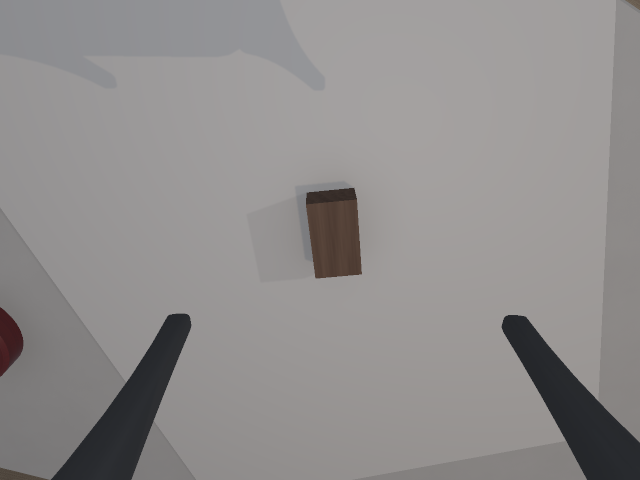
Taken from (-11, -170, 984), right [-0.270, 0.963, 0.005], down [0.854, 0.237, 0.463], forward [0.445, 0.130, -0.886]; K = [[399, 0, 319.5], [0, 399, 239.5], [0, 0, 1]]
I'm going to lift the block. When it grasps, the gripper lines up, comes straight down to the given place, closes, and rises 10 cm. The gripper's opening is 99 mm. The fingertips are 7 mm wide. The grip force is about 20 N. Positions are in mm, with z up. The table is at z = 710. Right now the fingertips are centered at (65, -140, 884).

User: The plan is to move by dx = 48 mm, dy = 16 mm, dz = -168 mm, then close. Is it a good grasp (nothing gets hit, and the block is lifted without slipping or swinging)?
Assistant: Yes
